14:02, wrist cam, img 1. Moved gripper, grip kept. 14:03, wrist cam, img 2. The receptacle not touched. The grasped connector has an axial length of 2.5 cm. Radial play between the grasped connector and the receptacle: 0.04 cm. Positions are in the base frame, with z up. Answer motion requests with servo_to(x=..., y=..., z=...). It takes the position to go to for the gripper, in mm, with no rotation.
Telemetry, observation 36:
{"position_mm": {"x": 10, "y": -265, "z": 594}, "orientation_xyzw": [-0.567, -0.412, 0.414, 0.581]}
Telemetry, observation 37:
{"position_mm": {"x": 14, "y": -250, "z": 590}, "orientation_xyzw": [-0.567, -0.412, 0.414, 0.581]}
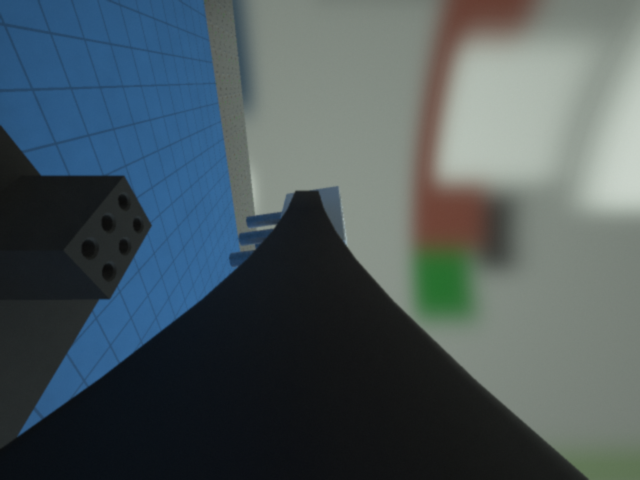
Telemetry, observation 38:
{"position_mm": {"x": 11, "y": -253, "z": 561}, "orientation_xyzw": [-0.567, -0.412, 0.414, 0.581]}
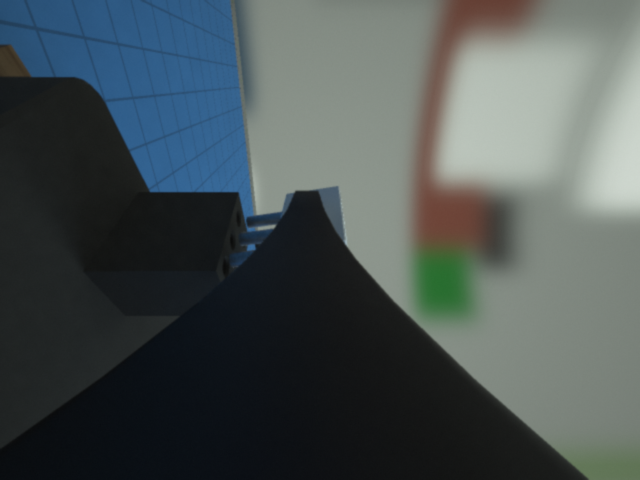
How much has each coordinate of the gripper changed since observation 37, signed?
{"x": -3, "y": -3, "z": -29}

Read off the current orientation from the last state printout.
[-0.567, -0.412, 0.414, 0.581]

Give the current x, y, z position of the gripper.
{"x": 11, "y": -253, "z": 561}
